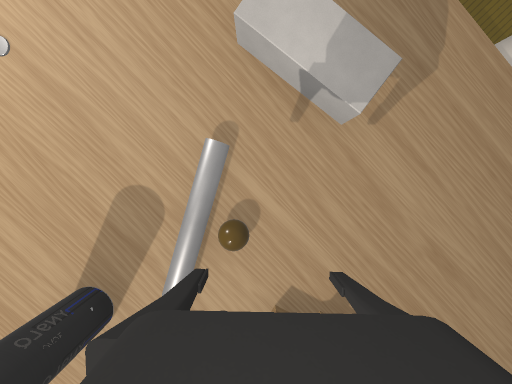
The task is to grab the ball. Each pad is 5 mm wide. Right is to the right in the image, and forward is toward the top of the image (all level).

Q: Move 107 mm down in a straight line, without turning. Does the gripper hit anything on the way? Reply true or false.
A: true
